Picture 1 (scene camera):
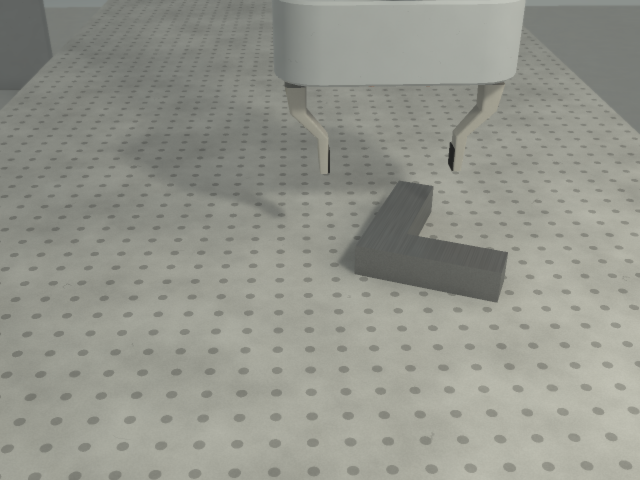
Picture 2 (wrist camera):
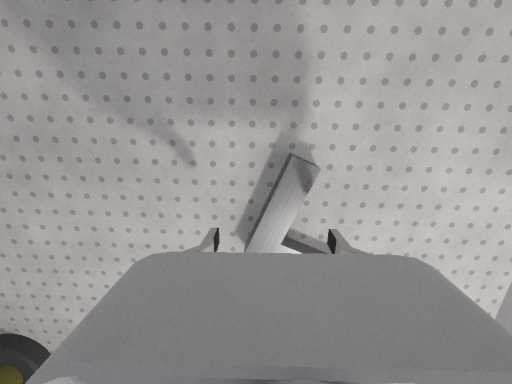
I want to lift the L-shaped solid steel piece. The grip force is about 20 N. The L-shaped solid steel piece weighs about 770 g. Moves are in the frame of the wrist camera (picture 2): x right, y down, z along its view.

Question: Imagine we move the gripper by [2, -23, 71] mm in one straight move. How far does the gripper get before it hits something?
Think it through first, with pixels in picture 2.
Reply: Path of the gripper's tip: [273, 235] to [269, 201]
Height above the table: 56 mm to -19 mm
After 57 mm, a finger hits the table at [312, 202].
Answer: About 57 mm

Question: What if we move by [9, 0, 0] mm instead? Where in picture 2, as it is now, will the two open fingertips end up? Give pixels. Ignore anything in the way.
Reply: [231, 234] and [339, 236]

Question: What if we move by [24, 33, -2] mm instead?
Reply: [250, 280] and [360, 282]
